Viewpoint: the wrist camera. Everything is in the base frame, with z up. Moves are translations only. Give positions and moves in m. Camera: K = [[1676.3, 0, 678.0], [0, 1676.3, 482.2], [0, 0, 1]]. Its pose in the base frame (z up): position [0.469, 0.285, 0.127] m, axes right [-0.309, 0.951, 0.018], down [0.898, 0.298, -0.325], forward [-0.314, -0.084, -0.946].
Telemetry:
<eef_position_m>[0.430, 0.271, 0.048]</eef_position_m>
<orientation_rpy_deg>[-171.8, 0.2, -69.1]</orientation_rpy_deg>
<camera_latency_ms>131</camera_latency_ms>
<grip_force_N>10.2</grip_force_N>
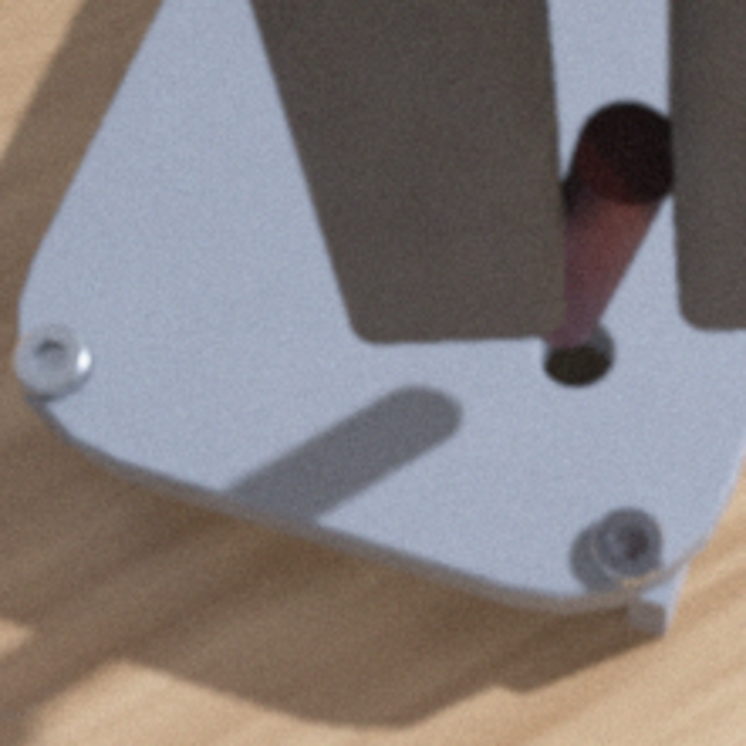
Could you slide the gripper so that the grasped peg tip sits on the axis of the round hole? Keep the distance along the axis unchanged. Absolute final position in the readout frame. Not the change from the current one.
[0.429, 0.271, 0.048]
